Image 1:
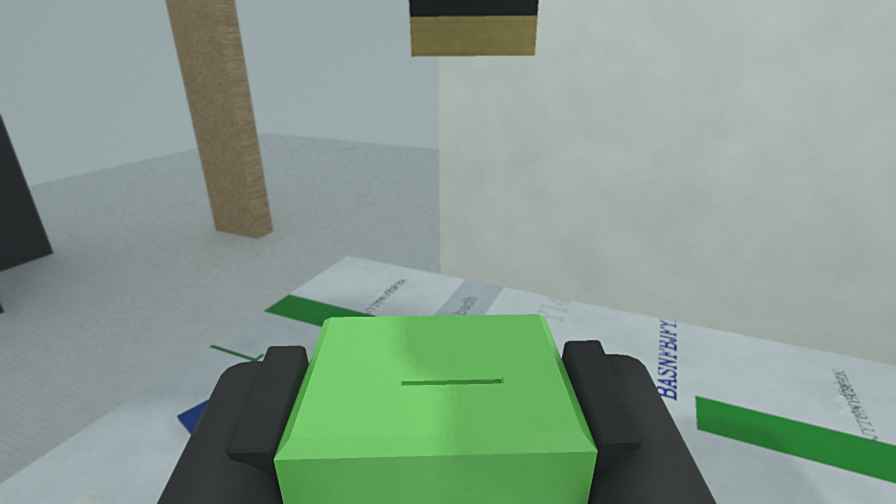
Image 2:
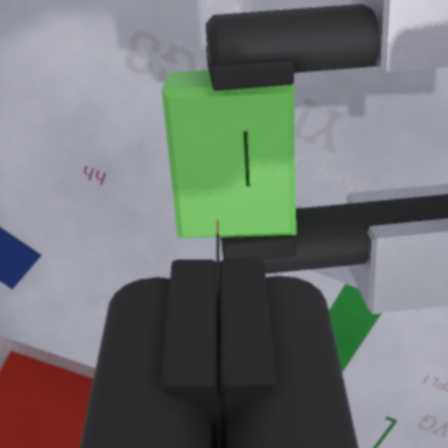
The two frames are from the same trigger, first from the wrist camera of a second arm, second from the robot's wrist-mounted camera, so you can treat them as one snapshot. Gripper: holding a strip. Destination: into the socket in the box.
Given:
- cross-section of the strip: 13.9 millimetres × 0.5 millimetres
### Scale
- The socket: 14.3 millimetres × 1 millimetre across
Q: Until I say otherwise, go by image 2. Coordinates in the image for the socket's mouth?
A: (246,160)
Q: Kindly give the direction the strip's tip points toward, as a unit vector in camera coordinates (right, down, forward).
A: [-0.02, -0.41, 0.91]
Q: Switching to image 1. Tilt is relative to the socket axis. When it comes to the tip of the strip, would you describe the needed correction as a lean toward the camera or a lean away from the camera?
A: Toward
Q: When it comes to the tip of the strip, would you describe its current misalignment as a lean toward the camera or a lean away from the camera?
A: Away
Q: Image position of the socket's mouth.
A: (451,380)
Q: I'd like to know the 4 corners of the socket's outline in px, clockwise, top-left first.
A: (401,379), (501,377), (502,382), (401,384)
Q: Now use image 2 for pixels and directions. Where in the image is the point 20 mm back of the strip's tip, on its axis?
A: (218,343)
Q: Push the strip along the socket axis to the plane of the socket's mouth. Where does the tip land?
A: (226,151)
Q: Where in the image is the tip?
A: (217,255)
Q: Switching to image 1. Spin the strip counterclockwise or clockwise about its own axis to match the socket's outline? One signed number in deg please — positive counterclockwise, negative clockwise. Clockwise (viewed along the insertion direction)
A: 3
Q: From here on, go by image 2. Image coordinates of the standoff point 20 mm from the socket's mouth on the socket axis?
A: (246,201)
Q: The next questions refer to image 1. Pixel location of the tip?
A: (472,56)
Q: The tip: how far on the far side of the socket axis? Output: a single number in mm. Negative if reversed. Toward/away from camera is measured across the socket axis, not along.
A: 4.8
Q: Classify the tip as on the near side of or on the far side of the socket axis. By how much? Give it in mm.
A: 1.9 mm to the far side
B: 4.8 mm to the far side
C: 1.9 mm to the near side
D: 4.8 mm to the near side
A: B
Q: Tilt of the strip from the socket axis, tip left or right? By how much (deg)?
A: right, 1°
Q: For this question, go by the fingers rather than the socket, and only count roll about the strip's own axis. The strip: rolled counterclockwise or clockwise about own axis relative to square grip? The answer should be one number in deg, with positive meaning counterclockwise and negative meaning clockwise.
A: 0
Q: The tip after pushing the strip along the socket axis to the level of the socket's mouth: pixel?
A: (466,359)
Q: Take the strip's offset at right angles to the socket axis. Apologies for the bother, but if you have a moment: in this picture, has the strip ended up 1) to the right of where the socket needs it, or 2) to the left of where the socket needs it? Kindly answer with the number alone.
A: 1
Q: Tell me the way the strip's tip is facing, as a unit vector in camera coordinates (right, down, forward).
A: [0.01, 0.88, 0.48]
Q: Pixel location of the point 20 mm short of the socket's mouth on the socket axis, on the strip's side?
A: (452,254)
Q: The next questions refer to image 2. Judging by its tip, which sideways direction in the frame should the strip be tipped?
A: Right
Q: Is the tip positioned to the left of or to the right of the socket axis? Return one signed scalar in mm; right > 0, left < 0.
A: -4.9
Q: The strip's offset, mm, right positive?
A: -4.9 mm
